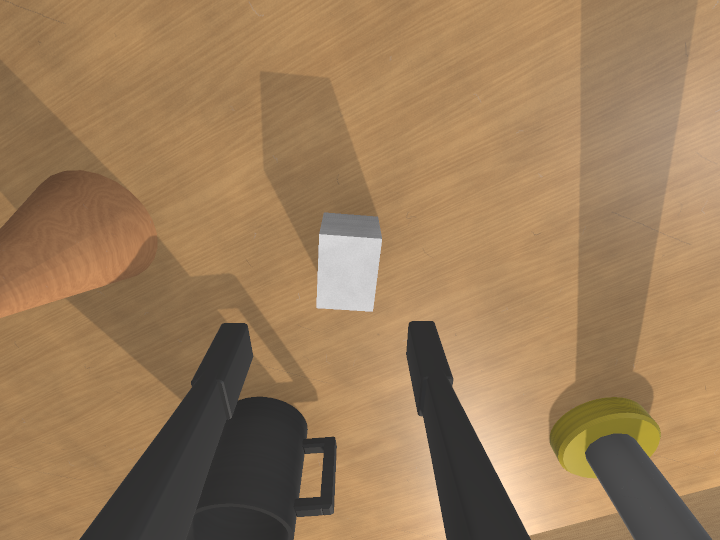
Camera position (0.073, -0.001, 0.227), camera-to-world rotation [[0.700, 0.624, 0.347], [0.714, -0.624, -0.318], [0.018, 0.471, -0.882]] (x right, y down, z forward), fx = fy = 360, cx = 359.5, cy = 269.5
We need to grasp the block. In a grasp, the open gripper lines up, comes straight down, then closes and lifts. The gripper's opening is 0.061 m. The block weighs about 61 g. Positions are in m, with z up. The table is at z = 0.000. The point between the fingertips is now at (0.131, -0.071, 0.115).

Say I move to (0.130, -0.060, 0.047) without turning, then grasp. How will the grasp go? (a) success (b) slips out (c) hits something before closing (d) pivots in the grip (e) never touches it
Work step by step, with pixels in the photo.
Open fingertips: (293, 246) and (405, 246)
Their height above the table: 0.047 m
Way in: clear.
Between the pads: nothing. They close 0.009 m short of it.
Answer: e

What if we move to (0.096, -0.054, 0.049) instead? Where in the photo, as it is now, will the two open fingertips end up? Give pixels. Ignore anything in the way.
(248, 198) and (369, 198)

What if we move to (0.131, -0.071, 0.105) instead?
(256, 325) and (403, 323)

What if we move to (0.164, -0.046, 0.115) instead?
(358, 350) and (509, 349)

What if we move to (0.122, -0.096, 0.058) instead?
(236, 289) and (348, 288)

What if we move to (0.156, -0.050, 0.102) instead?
(335, 326) and (477, 325)

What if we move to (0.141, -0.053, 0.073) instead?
(313, 274) and (437, 273)

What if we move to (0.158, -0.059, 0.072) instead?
(330, 301) and (448, 300)
